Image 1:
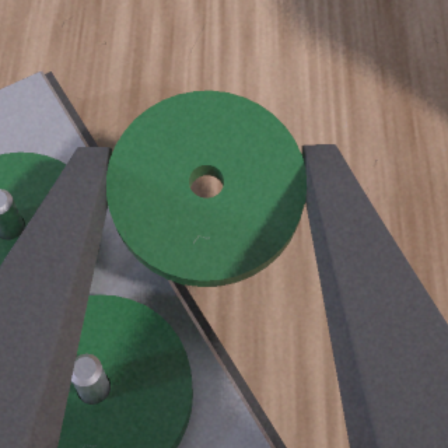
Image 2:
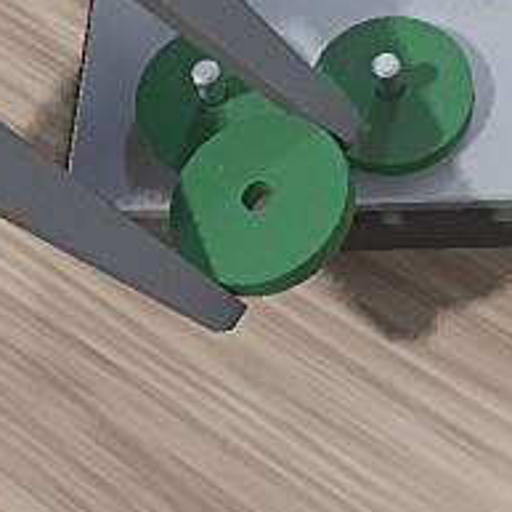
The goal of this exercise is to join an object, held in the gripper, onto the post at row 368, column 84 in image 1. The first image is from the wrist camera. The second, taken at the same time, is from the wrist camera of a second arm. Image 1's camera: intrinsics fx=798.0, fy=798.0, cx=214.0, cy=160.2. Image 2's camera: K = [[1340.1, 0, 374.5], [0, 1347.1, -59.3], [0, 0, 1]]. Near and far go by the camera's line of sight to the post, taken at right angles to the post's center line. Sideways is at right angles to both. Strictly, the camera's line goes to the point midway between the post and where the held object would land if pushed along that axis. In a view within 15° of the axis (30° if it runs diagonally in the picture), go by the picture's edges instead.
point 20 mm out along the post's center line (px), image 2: [185, 25]
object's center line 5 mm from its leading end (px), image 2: [259, 198]

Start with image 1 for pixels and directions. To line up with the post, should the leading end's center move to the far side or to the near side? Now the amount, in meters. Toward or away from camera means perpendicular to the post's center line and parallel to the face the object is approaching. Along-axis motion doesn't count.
near side, 0.0281 m

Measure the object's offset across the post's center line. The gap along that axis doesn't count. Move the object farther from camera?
No
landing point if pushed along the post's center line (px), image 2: [271, 220]

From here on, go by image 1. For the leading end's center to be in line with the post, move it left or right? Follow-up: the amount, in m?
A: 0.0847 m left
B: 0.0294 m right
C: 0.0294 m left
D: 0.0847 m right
C

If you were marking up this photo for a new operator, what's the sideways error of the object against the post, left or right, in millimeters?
Right, 29.4 mm
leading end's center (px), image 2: [267, 210]
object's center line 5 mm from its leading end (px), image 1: [206, 183]
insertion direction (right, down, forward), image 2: [0.10, 0.56, 0.82]
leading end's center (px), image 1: [206, 191]

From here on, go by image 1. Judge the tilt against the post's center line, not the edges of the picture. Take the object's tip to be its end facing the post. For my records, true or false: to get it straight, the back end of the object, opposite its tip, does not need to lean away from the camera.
False

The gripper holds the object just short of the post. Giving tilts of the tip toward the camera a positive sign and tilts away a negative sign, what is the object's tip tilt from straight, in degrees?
-11°
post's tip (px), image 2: [204, 69]
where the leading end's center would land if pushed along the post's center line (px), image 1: [207, 205]

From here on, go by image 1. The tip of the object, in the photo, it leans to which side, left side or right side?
right

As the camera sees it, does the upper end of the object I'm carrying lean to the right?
No
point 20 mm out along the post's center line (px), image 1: [66, 330]
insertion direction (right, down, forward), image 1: [0.01, 0.53, 0.85]

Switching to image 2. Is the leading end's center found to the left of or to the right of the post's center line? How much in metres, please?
right, 0.0005 m

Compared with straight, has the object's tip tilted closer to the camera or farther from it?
Closer to the camera.

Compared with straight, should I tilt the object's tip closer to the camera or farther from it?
Farther from the camera.
